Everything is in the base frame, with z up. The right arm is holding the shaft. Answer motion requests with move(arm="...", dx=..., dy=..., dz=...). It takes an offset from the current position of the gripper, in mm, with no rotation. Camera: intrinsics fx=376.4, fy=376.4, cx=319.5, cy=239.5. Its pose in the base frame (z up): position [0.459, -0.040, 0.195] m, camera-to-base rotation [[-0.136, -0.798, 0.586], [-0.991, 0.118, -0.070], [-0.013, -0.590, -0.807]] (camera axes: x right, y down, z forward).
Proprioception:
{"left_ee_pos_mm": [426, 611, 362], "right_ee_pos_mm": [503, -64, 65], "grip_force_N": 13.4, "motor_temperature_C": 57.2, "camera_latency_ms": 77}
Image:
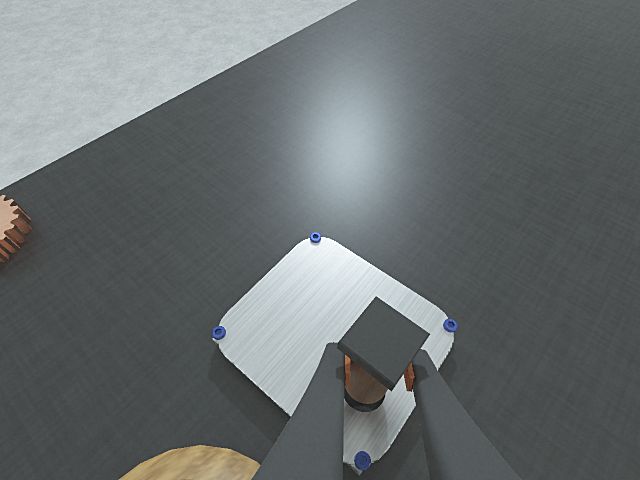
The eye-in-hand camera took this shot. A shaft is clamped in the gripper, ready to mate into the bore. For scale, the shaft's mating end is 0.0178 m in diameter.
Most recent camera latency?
77 ms
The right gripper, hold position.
move(arm="right", dx=0, dy=0, dz=0)
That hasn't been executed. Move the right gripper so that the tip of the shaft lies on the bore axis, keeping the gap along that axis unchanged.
move(arm="right", dx=-1, dy=0, dz=0)
